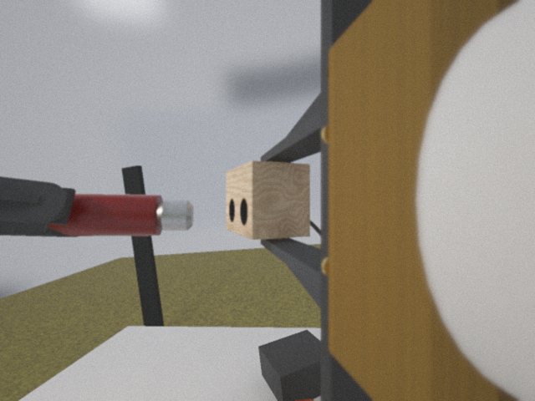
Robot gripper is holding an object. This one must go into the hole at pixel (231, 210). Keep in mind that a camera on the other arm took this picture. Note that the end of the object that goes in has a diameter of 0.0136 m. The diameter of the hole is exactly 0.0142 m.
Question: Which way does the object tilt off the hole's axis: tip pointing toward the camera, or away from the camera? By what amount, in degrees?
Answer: 13° toward
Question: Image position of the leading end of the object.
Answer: (192, 215)
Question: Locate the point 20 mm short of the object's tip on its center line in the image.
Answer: (145, 215)
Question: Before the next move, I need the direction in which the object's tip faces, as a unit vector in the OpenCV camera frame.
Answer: [0.99, 0.01, 0.16]
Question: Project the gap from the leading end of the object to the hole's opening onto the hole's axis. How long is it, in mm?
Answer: 26.7 mm
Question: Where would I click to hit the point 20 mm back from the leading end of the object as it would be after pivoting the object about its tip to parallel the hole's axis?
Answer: (143, 216)
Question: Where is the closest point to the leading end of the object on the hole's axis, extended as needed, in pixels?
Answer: (185, 211)
